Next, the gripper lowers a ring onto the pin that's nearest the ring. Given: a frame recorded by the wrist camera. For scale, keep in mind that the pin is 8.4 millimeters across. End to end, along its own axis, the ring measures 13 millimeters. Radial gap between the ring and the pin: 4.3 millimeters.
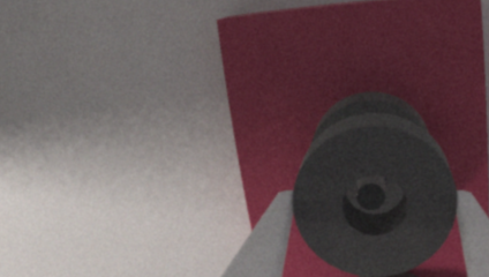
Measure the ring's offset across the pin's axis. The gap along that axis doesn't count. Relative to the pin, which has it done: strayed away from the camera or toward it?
toward

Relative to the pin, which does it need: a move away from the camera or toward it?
away

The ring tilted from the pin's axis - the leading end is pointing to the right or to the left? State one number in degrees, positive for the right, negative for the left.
0.1

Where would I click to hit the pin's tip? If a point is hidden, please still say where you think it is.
[371, 196]

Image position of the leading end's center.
[374, 186]

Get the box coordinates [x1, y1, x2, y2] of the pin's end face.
[356, 183, 385, 210]

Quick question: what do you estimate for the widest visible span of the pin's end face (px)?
29

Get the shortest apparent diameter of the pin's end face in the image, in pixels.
26

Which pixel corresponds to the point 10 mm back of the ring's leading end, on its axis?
[374, 201]

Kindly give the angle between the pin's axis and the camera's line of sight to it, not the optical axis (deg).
23.4

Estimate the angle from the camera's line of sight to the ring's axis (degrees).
22.3

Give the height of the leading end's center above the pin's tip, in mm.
2.3

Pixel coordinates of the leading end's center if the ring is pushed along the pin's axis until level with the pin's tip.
[374, 183]
